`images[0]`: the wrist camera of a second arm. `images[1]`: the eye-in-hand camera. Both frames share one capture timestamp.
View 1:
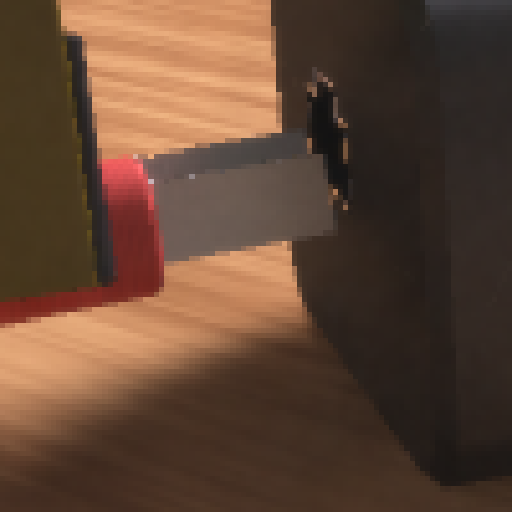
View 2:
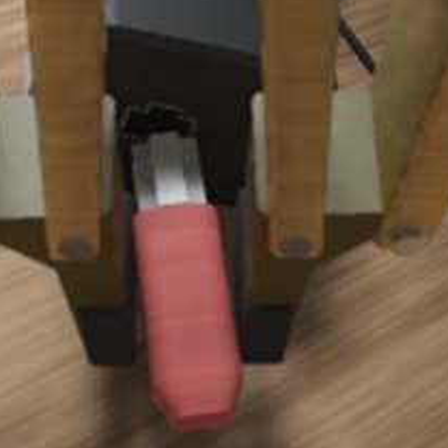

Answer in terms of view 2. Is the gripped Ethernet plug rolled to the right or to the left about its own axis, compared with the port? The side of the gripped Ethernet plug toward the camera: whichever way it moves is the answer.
Left
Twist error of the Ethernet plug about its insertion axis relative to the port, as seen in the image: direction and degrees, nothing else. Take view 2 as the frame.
counterclockwise 19°
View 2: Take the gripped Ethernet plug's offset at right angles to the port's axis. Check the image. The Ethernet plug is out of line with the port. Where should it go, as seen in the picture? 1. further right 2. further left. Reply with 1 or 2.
2
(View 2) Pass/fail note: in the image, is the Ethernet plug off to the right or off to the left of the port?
Off to the right
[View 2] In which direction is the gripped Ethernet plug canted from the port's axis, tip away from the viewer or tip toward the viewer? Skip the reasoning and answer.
Toward
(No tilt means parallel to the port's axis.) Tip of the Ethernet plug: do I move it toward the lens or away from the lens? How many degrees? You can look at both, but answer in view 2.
Away from the lens, 2°
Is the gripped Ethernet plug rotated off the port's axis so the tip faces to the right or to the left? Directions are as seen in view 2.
Left
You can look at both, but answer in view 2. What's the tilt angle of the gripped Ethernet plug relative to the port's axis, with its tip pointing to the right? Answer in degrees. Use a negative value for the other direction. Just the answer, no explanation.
-5
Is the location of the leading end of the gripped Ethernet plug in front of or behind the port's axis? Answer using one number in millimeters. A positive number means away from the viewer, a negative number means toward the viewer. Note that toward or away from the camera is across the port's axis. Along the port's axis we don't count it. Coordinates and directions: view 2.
3.7
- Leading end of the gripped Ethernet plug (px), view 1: [310, 193]
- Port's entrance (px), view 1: [328, 146]
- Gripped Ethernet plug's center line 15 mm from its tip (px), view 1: [137, 225]
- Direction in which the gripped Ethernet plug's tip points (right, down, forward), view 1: [0.88, -0.18, 0.43]
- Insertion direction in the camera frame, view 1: [0.92, -0.15, 0.35]
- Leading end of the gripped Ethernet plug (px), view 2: [163, 150]
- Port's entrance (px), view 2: [156, 127]
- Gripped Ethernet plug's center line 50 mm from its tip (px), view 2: [200, 402]
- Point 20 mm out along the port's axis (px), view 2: [160, 221]
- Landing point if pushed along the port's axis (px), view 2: [163, 140]
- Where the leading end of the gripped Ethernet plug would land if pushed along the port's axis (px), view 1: [338, 189]
